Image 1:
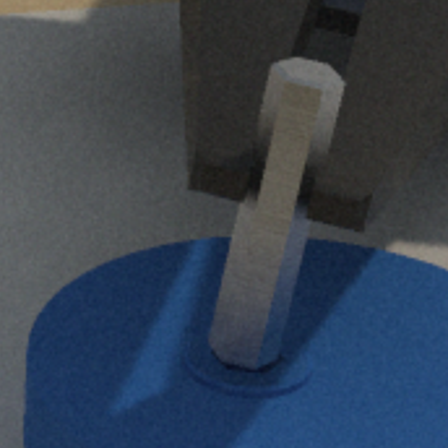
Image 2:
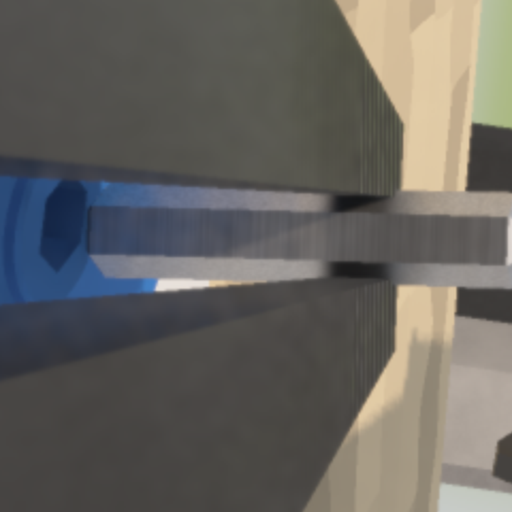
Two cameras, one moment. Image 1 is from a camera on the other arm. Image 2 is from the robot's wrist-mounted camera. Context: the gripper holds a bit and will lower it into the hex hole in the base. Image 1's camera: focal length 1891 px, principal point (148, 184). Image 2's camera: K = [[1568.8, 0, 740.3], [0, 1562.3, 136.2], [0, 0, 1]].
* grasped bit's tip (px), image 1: (241, 353)
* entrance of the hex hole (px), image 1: (247, 355)
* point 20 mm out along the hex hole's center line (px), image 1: (262, 200)
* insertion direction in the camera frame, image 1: [-0.06, 0.91, 0.42]
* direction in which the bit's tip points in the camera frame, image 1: [-0.18, 0.89, 0.42]
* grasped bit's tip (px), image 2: (102, 229)
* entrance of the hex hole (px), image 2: (63, 221)
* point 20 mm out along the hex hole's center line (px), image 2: (301, 256)
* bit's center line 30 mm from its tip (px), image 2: (454, 239)
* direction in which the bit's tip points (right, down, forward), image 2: [-1.00, -0.03, 0.02]
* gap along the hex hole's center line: 2.0 mm
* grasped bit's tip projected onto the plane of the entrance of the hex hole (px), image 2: (79, 226)
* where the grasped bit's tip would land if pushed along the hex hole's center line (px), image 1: (240, 368)
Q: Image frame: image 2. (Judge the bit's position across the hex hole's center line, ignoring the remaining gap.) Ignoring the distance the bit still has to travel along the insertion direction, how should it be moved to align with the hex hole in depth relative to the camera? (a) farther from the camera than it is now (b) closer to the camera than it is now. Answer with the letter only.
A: b
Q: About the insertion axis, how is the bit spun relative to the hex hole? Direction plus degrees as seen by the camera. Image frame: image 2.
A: CW 6°
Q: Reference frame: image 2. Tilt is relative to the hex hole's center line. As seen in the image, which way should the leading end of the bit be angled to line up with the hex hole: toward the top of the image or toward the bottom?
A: top
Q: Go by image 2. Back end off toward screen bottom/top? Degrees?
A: Toward screen top, 7°
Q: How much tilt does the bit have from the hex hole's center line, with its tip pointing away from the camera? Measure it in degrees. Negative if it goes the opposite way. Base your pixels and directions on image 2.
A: 1
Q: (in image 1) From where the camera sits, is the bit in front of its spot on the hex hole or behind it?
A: in front
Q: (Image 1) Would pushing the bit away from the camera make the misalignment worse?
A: No
